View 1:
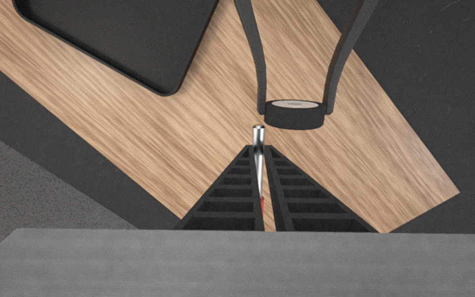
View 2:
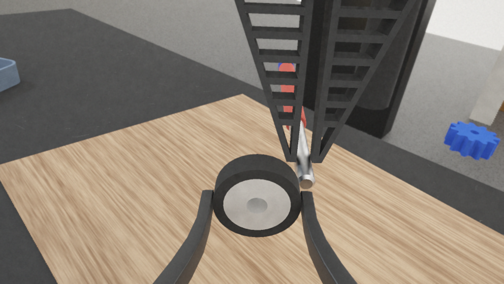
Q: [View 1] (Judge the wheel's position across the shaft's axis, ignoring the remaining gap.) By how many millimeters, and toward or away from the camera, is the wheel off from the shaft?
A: 5.8 mm away from the camera.
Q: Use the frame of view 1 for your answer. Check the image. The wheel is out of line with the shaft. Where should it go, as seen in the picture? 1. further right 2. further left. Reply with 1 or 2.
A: 2
